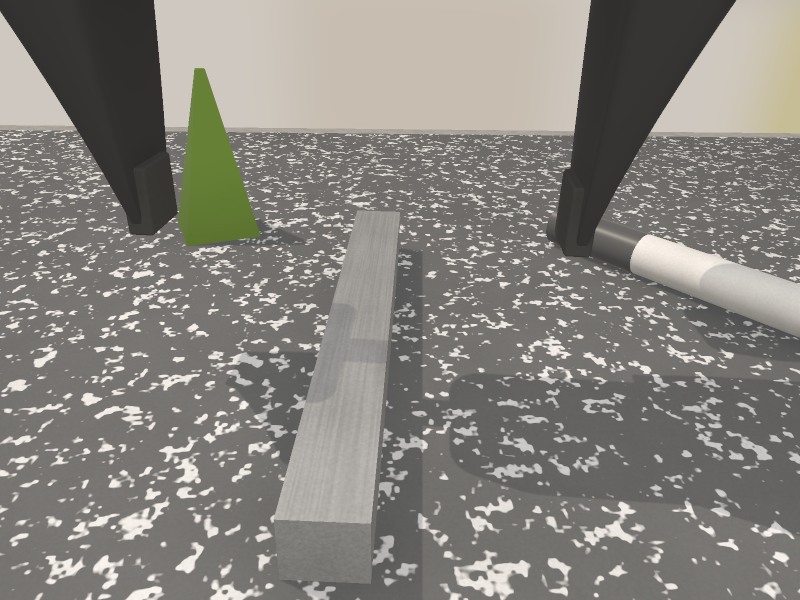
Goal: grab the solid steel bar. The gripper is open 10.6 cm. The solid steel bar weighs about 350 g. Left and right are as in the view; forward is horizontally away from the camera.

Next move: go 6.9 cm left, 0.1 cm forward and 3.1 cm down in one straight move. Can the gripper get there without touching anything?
No.
